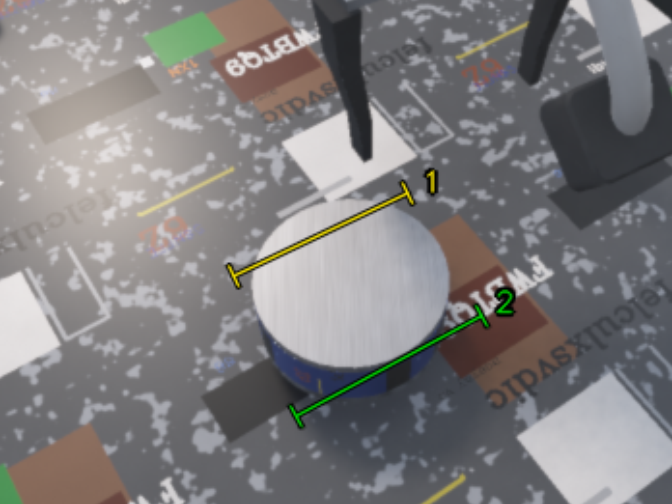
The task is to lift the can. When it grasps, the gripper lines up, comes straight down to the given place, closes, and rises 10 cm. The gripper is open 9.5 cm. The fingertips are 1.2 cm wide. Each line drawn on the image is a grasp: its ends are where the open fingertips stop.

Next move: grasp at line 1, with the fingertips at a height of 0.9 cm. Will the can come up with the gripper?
No.
